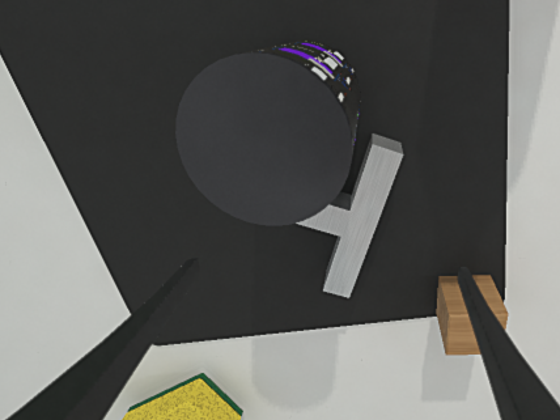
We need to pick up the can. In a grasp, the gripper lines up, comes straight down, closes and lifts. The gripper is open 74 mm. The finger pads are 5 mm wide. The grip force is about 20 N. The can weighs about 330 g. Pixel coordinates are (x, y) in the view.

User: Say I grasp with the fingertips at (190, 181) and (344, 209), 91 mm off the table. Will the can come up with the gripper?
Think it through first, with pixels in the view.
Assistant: Way in: clear.
The fingers overlap it by 31 mm from their tips.
They only catch its edge, so the first finger pushes it aside.
Answer: No.
